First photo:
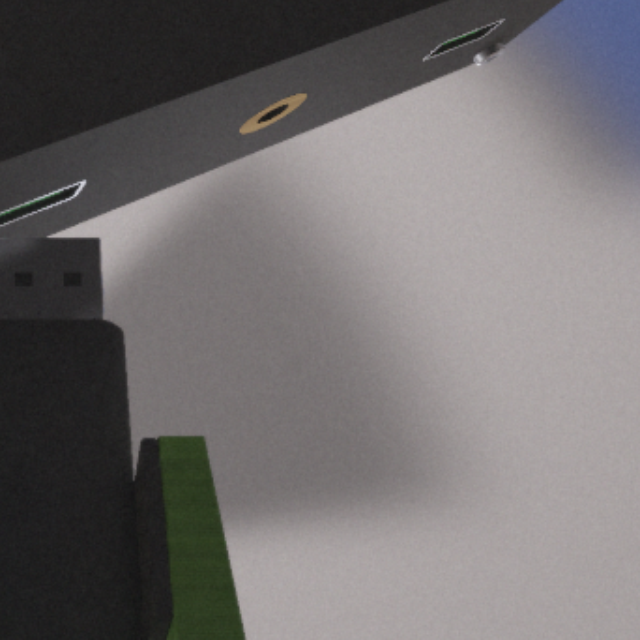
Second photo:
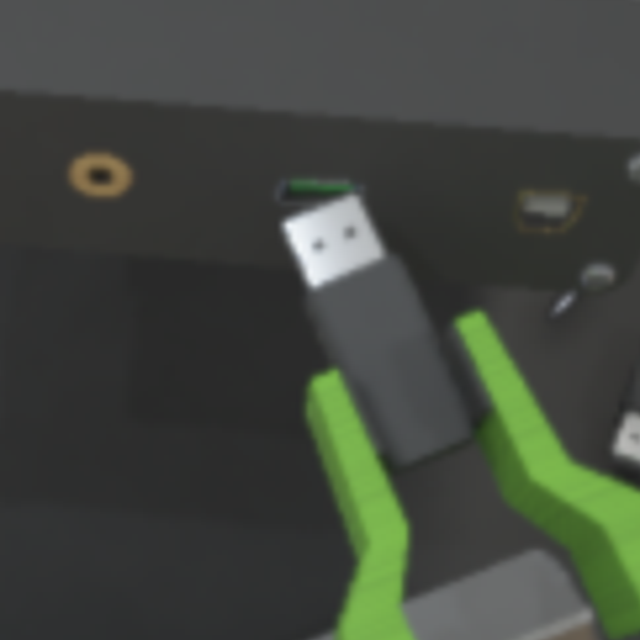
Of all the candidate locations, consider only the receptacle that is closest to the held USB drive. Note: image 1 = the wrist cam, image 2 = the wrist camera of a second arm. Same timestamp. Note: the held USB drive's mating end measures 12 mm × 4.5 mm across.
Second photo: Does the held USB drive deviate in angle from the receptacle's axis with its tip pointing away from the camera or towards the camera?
Towards

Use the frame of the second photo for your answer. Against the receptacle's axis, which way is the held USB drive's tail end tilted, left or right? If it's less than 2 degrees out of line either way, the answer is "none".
Right

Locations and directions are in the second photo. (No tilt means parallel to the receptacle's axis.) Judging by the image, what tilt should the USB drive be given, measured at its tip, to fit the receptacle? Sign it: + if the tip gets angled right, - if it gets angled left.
26°

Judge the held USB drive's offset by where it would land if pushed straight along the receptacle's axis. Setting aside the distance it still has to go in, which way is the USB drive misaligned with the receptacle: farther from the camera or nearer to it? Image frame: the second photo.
Nearer

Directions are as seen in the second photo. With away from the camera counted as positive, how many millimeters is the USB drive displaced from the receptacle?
-1.1 mm
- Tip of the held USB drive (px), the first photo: (48, 248)
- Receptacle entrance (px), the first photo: (31, 207)
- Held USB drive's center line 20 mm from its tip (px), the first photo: (48, 415)
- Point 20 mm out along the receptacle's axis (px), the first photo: (108, 370)
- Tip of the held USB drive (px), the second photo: (319, 212)
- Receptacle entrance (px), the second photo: (320, 193)
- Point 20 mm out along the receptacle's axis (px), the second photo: (314, 292)
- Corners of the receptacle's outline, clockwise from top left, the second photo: (283, 180), (360, 187), (356, 206), (280, 200)
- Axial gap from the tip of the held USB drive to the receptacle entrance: 4.9 mm
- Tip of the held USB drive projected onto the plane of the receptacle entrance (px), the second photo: (320, 189)
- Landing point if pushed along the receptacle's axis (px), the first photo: (30, 210)

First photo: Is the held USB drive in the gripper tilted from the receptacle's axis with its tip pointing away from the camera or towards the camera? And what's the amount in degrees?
27 degrees away

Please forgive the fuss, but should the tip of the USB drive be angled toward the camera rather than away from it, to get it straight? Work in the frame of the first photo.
Yes
